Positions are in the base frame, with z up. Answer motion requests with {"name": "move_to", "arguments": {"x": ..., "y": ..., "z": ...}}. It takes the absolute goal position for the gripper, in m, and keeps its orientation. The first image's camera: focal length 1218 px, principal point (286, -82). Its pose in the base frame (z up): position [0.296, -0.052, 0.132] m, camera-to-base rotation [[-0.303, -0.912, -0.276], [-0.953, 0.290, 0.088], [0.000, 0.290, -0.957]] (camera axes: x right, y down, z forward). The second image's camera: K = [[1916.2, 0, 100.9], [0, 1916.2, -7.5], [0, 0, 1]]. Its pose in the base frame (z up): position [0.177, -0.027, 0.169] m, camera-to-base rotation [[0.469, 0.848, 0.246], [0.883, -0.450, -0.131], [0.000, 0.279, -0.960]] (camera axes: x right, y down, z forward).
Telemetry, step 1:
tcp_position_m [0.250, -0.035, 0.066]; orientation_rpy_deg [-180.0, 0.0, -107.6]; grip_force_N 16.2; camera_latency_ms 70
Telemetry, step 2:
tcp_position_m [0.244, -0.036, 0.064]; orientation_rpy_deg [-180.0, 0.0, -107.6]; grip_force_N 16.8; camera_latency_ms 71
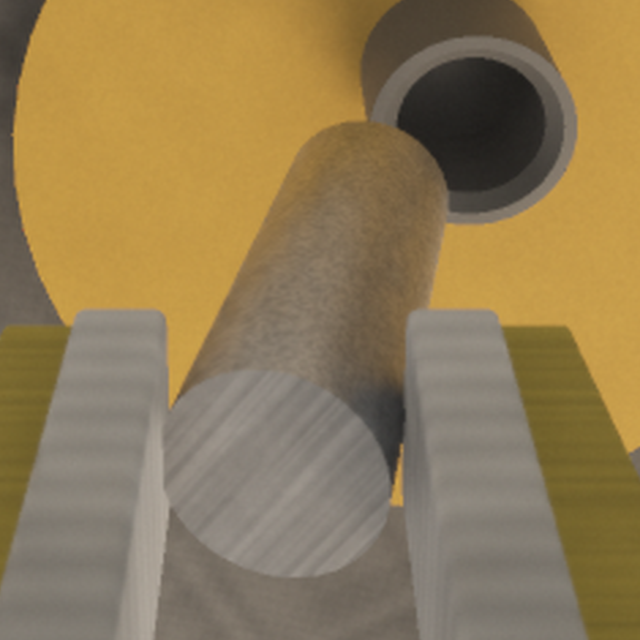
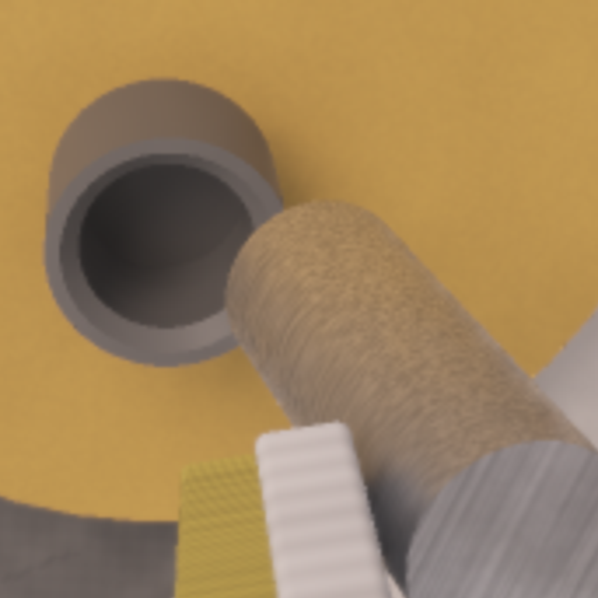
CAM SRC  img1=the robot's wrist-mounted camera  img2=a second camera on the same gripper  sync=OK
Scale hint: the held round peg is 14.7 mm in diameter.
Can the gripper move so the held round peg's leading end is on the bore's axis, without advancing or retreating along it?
{"name": "move_to", "arguments": {"x": 0.241, "y": -0.047, "z": 0.064}}

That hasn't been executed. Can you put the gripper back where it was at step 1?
{"name": "move_to", "arguments": {"x": 0.250, "y": -0.035, "z": 0.066}}

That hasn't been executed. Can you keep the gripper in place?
{"name": "move_to", "arguments": {"x": 0.244, "y": -0.036, "z": 0.064}}
